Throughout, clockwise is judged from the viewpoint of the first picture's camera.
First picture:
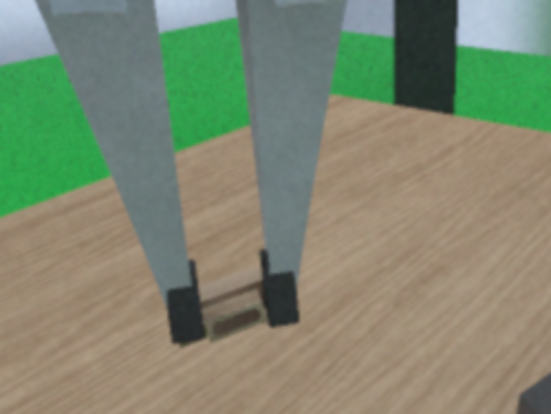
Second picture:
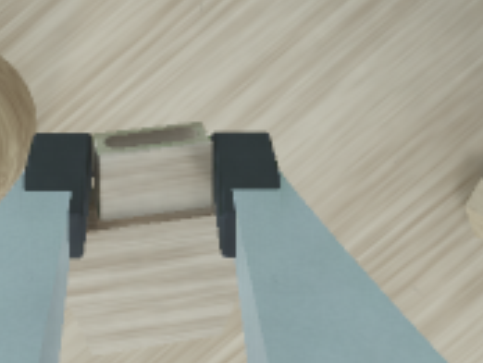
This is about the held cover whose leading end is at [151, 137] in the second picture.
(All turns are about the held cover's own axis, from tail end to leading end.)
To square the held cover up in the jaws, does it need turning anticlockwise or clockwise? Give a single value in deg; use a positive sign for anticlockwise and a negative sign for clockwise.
-12.4
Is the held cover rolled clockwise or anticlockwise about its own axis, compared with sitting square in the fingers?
Anticlockwise
